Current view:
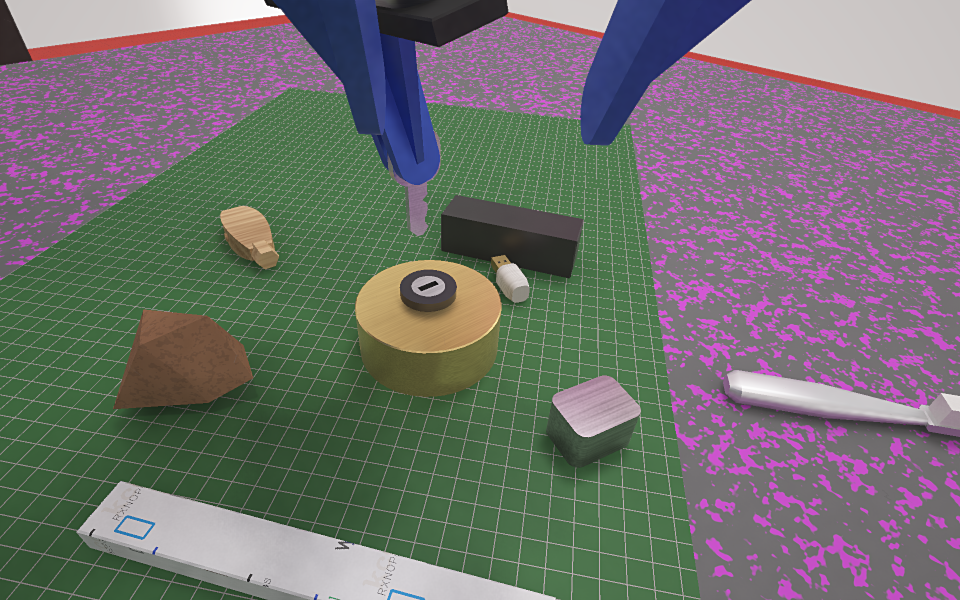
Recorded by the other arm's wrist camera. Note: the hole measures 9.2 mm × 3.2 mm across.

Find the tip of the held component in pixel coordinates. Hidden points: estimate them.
(418, 234)
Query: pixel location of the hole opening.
(428, 286)
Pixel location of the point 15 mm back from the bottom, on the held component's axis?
(416, 198)
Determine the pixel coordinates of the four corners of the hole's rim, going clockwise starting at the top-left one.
(417, 287), (435, 280), (439, 284), (421, 291)
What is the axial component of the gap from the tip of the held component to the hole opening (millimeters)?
27 mm
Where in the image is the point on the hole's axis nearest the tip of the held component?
(427, 232)
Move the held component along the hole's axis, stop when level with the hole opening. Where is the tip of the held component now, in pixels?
(420, 287)
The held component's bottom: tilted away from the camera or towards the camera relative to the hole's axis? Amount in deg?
towards, 5 degrees
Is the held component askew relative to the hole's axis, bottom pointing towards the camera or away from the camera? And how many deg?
towards, 5 degrees
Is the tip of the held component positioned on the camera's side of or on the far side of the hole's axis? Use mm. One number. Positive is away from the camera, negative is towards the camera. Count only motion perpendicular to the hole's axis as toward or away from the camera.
-1
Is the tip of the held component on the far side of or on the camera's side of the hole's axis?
camera's side
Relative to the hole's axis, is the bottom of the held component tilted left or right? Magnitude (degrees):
right, 1 degree
